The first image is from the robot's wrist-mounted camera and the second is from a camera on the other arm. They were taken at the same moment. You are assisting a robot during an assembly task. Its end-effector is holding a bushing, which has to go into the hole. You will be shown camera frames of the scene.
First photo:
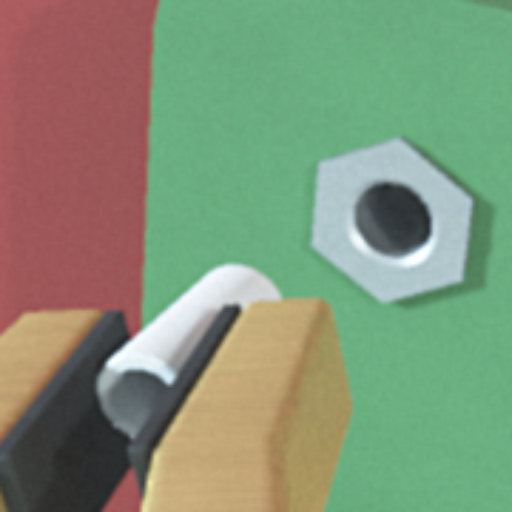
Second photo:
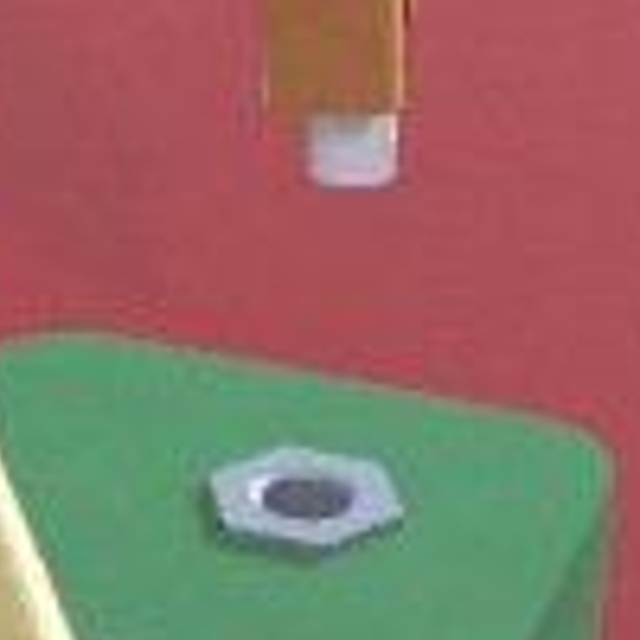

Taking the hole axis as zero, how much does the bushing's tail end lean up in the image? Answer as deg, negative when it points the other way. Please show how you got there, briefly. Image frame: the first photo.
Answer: Tip at (241, 305)
20 mm back along its center line: (145, 397)
If it were straight, that would be at (145, 396)
The difference has a component of 0.4 px down in the image
At about 11.62 px/mm, that's 0.4 / 11.62 = 0.0 mm
Its tail end leans asin(0.0 / 20) = 0° that way
Final answer: 0
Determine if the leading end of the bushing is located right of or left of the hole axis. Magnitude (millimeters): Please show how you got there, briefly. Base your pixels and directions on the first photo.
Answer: Tip at (241, 305), hole at (391, 223)
Gap along the axis ≈ 30.4 mm
Pushed straight in, it lands at (351, 200)
Its miss has a component of 36.2 px left
Scale that way ≈ 9.26 px/mm
Offset = 36.2 / 9.26 = 3.9 mm
Final answer: left, 3.9 mm
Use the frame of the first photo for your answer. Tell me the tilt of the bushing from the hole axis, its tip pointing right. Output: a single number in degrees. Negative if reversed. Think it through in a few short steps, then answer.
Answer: Tip at (241, 305)
20 mm back along its center line: (145, 397)
If it were straight, that would be at (145, 396)
The difference has a component of 0.0 px right
At about 12.29 px/mm, that's 0.0 / 12.29 = 0.0 mm
Its tail end leans asin(0.0 / 20) = 0° that way
Final answer: 0
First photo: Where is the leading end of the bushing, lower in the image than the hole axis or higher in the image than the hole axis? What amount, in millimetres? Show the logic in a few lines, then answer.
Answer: Tip at (241, 305), hole at (391, 223)
Gap along the axis ≈ 30.4 mm
Pushed straight in, it lands at (351, 200)
Its miss has a component of 22.0 px up in the image
Scale that way ≈ 9.06 px/mm
Offset = 22.0 / 9.06 = 2.4 mm
Final answer: higher, 2.4 mm
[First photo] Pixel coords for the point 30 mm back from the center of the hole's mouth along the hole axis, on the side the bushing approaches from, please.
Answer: (290, 329)
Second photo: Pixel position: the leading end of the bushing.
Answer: (350, 170)
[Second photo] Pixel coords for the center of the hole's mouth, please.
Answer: (305, 493)
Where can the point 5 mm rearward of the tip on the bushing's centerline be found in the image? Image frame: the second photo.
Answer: (353, 117)
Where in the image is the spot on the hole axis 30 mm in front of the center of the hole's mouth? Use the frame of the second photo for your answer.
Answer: (318, 188)
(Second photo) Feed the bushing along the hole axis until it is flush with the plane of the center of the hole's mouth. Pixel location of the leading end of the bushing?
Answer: (335, 475)
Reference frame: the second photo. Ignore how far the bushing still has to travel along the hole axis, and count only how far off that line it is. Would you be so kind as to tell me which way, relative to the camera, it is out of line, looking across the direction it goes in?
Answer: Away from the camera
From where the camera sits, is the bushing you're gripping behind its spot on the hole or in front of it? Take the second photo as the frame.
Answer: Behind
